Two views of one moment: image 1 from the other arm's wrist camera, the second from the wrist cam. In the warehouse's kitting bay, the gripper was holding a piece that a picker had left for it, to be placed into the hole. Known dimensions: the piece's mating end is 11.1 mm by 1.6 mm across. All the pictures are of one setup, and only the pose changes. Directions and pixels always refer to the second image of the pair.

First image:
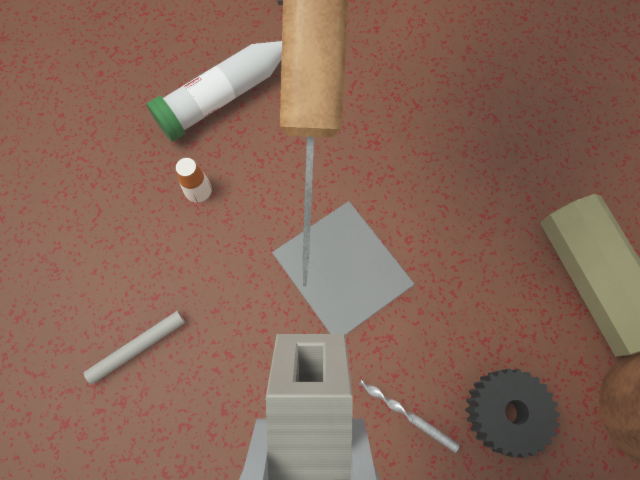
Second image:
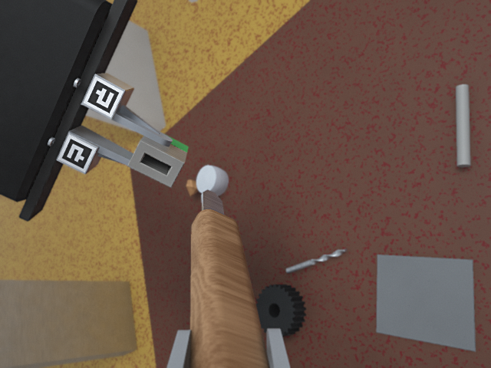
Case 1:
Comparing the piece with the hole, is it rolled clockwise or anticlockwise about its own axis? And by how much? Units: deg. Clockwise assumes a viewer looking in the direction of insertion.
Anticlockwise, 1°

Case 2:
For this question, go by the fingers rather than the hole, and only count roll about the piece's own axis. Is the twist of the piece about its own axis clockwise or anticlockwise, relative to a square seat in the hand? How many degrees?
Clockwise, 29°
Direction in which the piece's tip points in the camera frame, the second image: [-0.12, -0.38, 0.92]

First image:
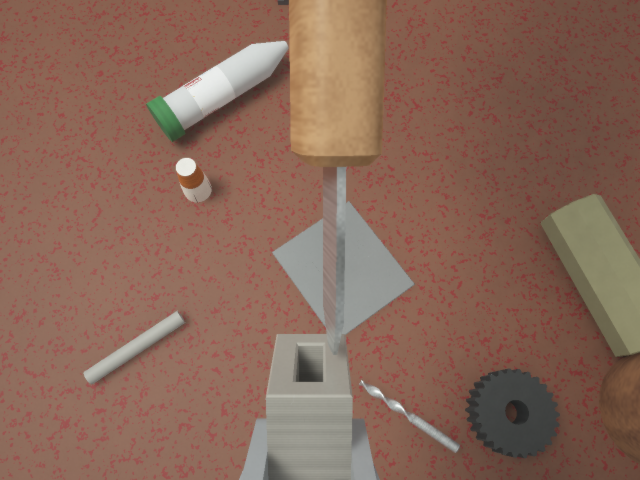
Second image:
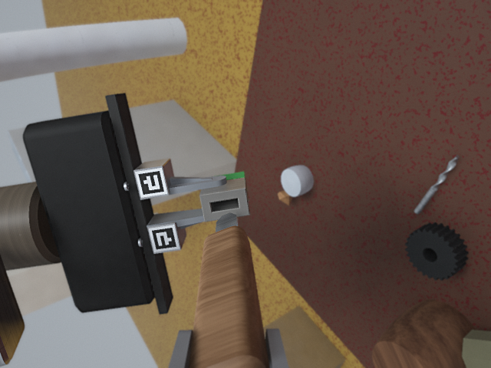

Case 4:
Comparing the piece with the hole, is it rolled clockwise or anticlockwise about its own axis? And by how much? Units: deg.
Anticlockwise, 12°

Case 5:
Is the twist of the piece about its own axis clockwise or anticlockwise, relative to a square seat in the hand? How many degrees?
Anticlockwise, 21°
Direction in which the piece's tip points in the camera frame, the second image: [-0.05, -0.26, 0.96]

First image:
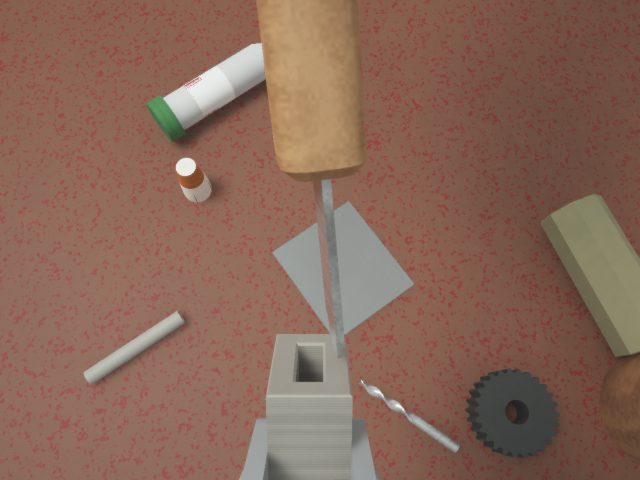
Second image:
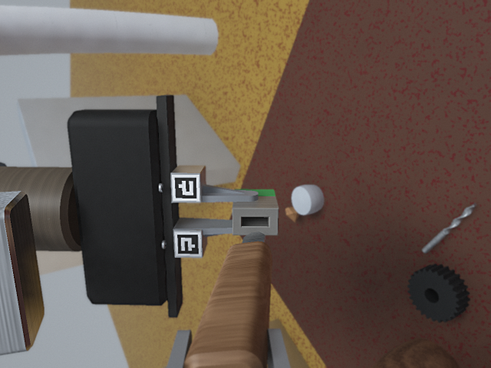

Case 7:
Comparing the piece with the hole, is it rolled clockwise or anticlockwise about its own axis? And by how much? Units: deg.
Anticlockwise, 9°

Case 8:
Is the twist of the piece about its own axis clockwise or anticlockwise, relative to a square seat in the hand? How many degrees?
Anticlockwise, 8°
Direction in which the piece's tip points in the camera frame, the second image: [0.09, -0.16, 0.98]

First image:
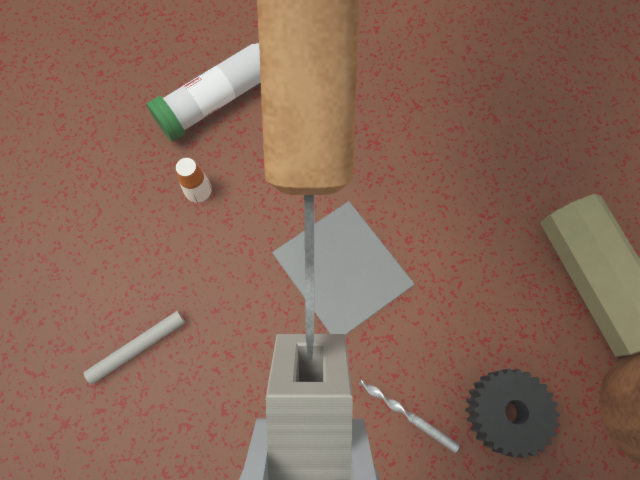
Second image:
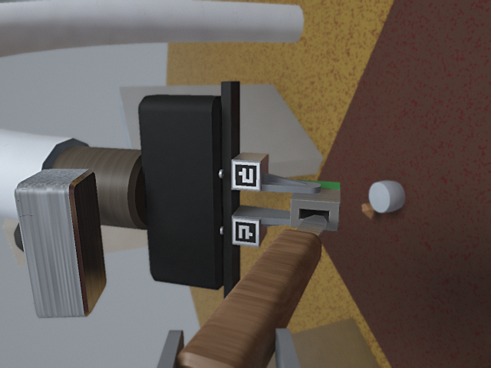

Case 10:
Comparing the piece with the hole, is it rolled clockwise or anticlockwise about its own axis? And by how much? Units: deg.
0°

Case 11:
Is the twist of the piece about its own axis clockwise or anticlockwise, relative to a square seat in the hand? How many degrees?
0°
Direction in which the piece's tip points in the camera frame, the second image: [0.39, -0.26, 0.89]

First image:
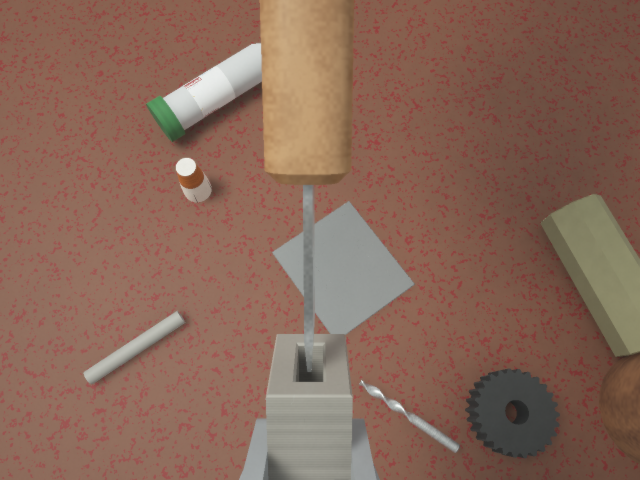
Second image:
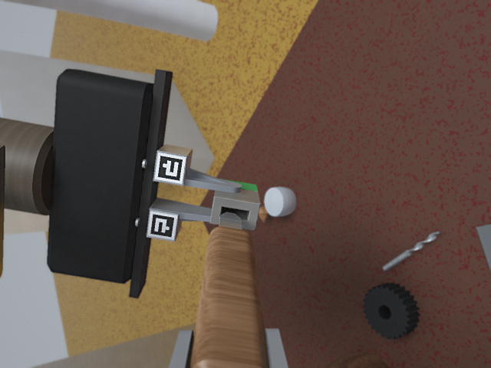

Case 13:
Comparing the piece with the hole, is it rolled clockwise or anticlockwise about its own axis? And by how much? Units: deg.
Clockwise, 1°

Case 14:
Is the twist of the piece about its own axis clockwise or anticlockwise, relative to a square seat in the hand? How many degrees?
Clockwise, 12°
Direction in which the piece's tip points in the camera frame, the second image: [-0.03, -0.27, 0.96]
